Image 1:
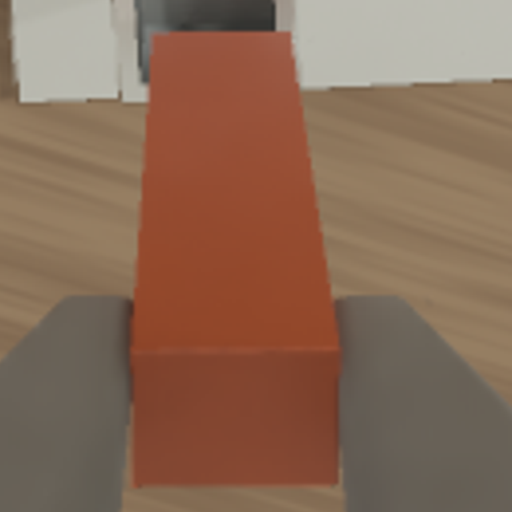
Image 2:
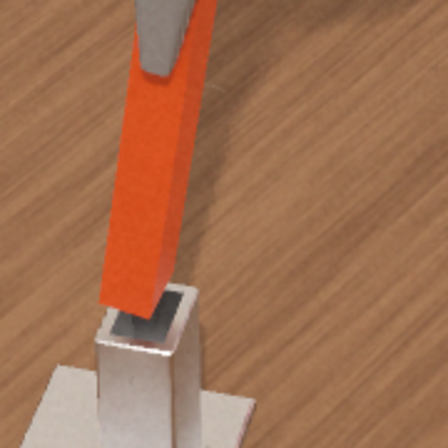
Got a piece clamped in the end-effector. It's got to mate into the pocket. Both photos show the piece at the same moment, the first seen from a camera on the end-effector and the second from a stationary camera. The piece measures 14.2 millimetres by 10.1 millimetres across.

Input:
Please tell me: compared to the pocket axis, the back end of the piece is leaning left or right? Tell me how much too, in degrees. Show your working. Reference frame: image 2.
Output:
Leading end at [136, 287]
50 mm back along its center line: [166, 83]
If it were straight, that would be at [127, 72]
The difference has a component of 38.4 px right
At about 5.73 px/mm, that's 38.4 / 5.73 = 6.7 mm
Its back end leans asin(6.7 / 50) = 8° that way, so its leading end points left
Answer: Right, 8°
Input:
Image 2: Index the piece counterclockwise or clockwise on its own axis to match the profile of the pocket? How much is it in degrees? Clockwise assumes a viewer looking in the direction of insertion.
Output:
Counterclockwise, 3°
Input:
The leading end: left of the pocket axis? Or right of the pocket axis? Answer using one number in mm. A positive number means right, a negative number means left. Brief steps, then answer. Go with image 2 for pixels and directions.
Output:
Leading end at [136, 287], pocket at [147, 313]
Gap along the axis ≈ 7.4 mm
Pushed straight in, it lands at [137, 317]
Its miss has a component of 9.6 px left
Scale that way ≈ 5.26 px/mm
Offset = 9.6 / 5.26 = 1.8 mm
Answer: -1.8
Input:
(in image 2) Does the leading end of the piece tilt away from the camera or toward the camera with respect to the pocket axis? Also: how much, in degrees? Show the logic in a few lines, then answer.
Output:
If it were straight, the piece would be seen about 49° from end-on
It's seen about 46° from end-on
Its back end leans 49 - 46 = 3° toward the camera, so its leading end points away from the camera
Answer: Away, 3°
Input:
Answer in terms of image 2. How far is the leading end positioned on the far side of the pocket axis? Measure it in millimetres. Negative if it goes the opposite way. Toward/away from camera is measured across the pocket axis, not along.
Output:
-1.0
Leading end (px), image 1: [221, 78]
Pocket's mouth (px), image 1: [206, 36]
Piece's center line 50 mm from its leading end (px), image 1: [229, 270]
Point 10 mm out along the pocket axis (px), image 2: [145, 273]
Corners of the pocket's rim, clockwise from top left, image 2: [130, 283], [184, 292], [163, 343], [109, 334]
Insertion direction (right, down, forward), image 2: [0.03, 0.73, 0.68]
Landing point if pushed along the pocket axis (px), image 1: [221, 47]
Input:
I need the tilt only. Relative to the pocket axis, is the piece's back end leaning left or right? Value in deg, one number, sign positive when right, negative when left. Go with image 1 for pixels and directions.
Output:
0
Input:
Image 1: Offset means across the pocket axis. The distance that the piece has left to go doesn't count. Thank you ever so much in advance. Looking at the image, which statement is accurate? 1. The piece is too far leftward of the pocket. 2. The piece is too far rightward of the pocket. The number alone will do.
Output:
2
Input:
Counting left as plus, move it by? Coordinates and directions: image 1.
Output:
1.5 mm
